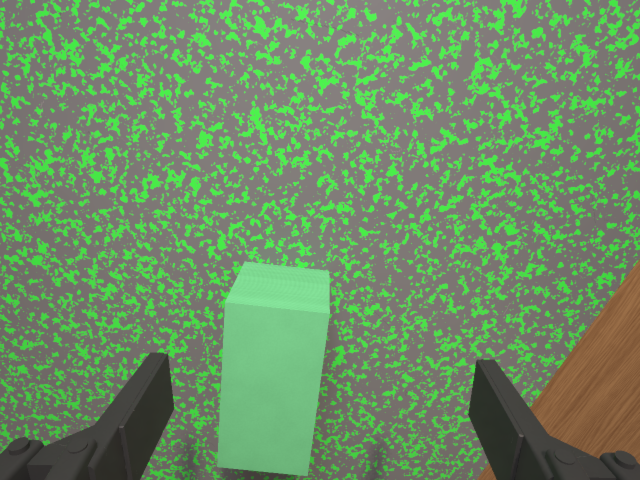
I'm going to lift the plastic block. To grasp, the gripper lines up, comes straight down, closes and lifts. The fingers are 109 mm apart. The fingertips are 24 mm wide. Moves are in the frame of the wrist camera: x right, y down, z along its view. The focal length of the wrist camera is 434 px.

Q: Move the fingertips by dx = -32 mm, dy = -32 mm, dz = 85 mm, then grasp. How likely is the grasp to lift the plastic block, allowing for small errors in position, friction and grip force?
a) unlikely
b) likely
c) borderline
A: b

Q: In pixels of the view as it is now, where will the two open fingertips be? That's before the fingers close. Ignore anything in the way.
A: (166, 274) and (361, 278)

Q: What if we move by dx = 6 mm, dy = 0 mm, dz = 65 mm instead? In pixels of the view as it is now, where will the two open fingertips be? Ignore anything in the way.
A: (226, 339) and (438, 344)

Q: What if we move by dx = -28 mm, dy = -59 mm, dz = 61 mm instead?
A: (156, 224) and (373, 227)

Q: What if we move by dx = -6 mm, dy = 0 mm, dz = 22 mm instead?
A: (176, 363) and (438, 369)

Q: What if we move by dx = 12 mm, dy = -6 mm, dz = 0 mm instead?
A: (205, 364) and (505, 370)

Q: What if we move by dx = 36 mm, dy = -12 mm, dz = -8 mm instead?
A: (268, 353) and (586, 359)

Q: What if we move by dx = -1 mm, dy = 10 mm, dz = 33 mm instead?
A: (195, 379) and (443, 384)

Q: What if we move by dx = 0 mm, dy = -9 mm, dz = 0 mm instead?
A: (171, 357) and (471, 363)
